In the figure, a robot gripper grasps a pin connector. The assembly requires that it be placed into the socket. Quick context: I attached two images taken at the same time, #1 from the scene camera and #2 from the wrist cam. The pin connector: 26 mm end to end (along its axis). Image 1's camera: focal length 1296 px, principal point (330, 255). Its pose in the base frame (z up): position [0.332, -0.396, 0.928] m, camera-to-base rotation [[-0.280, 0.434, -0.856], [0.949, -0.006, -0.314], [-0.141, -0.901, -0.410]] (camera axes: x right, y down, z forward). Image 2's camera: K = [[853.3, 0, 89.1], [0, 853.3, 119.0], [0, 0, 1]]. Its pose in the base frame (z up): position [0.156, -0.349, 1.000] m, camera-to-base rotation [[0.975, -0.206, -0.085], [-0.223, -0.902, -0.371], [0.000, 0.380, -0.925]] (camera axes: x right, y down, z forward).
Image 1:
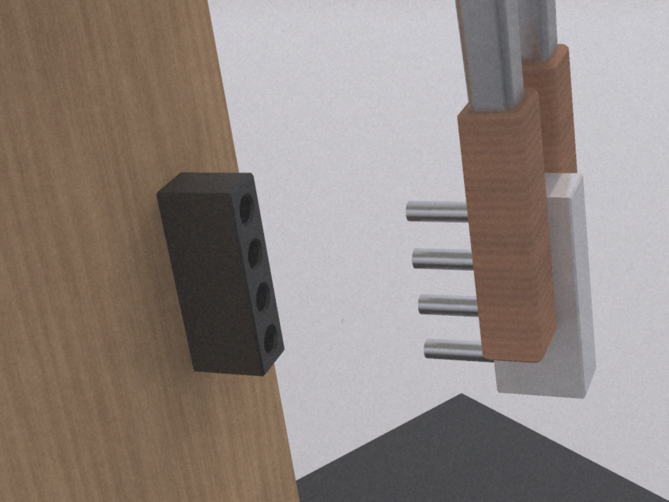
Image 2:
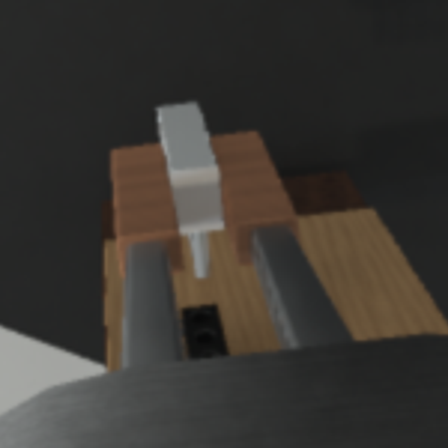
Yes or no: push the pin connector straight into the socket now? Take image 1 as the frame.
Yes. It's lined up and straight, so slide it straight in.
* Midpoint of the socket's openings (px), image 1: (259, 276)
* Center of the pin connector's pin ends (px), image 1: (418, 281)
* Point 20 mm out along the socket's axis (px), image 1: (372, 280)
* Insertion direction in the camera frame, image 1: [-0.92, -0.03, 0.38]
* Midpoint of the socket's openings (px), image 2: (207, 346)
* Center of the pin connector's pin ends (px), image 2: (196, 243)
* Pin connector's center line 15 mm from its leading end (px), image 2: (190, 181)
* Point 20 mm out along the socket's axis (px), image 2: (198, 272)
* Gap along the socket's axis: 27.6 mm
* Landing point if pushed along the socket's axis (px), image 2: (207, 347)
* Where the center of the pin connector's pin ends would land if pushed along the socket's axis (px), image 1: (258, 275)
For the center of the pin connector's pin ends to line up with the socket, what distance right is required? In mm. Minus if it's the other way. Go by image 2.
-0.2
